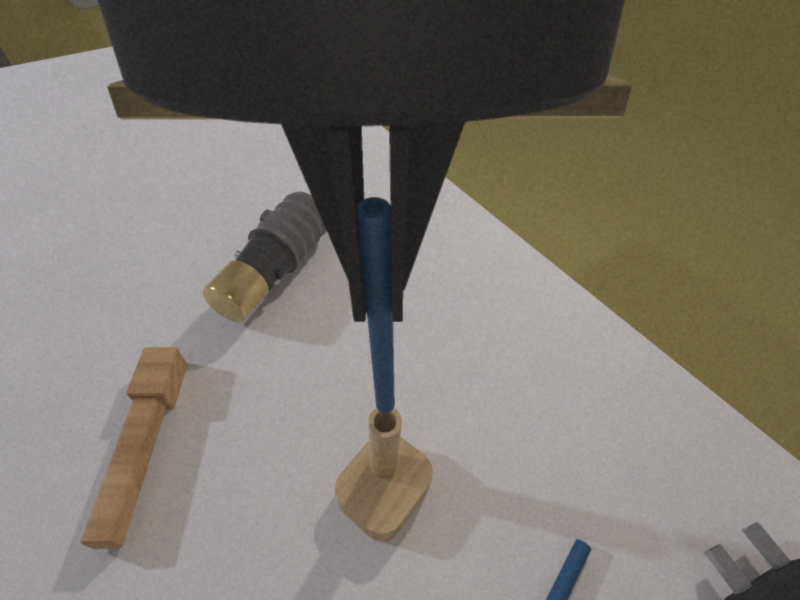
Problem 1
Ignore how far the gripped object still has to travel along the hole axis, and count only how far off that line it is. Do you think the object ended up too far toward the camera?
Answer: No
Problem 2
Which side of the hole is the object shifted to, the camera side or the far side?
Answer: The far side, 3.4 mm.
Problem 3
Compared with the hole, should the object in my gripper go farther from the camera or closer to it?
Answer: It should go closer to the camera.
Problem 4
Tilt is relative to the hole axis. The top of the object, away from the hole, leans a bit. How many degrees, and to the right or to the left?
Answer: 2.2° to the left
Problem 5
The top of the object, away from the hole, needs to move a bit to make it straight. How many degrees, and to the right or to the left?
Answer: 2.2° to the right
